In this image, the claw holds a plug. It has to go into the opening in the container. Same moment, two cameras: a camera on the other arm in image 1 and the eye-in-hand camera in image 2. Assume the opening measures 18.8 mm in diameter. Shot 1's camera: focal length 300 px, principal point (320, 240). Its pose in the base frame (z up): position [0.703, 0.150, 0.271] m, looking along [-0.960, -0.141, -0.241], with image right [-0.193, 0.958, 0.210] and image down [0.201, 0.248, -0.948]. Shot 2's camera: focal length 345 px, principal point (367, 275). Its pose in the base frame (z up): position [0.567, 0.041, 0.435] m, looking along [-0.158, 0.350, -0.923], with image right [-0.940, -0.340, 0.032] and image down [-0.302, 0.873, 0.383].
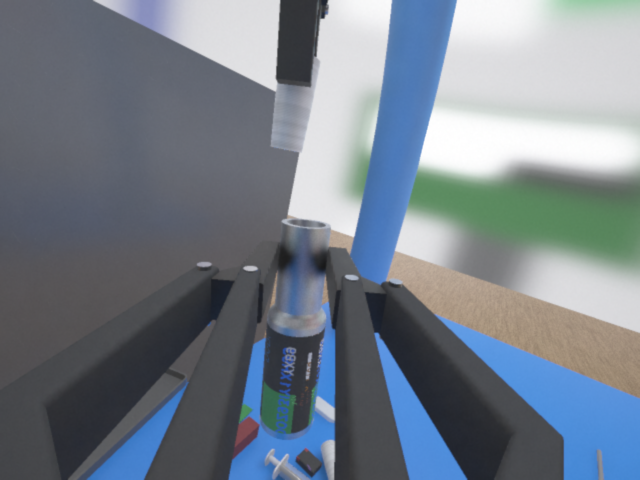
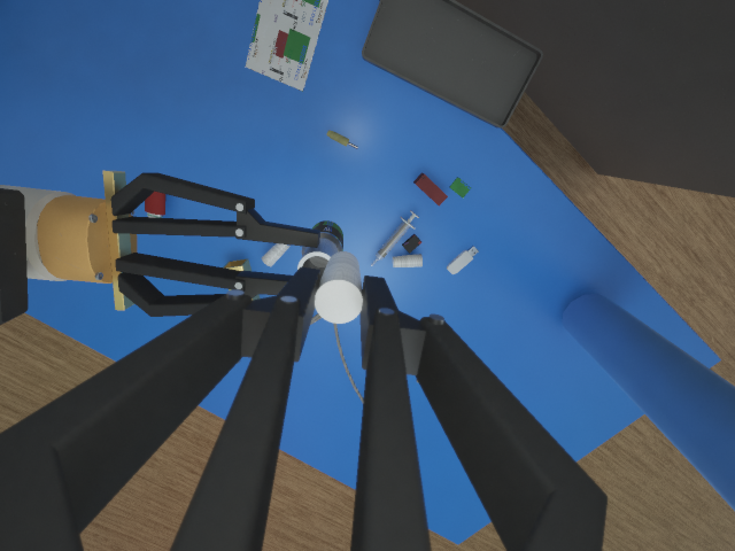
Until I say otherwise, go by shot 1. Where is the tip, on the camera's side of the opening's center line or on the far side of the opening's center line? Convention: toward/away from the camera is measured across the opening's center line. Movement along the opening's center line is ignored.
far side

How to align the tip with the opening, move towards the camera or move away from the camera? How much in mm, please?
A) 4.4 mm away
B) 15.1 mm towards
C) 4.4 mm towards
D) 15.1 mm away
B

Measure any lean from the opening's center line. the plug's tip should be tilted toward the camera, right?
yes

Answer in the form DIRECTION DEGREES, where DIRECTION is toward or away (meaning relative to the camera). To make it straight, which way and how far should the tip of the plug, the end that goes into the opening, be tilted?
toward 2

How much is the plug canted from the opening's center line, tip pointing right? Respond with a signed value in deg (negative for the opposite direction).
-4

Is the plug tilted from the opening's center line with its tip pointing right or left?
left
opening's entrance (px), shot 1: (306, 223)
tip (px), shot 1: (286, 149)
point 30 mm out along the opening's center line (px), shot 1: (313, 159)
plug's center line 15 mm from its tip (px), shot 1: (291, 118)
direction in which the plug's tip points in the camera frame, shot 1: [-0.19, 0.95, 0.26]
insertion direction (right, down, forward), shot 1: [-0.11, 0.97, 0.23]
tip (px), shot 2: (343, 266)
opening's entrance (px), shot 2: (317, 271)
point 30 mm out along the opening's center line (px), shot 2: (312, 287)
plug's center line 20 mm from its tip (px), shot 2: (341, 281)
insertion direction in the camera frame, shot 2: [-0.06, -0.29, 0.95]
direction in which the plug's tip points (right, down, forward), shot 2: [-0.02, -0.36, 0.93]
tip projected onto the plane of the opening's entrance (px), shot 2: (343, 251)
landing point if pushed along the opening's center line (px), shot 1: (280, 215)

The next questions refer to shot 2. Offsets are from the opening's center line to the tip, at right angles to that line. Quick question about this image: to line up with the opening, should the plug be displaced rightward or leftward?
It should be displaced leftward.

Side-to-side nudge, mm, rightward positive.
-16.0 mm
